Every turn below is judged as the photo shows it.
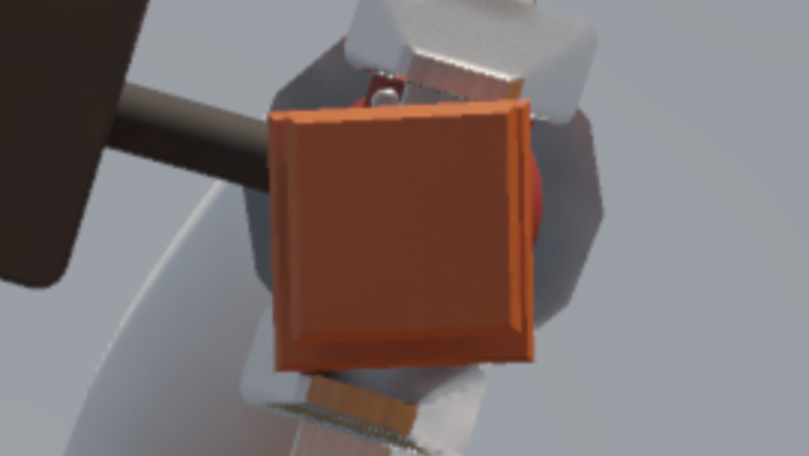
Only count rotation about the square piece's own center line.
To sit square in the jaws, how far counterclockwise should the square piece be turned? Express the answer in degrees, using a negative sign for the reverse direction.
-19
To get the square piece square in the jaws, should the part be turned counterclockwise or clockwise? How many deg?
19° clockwise
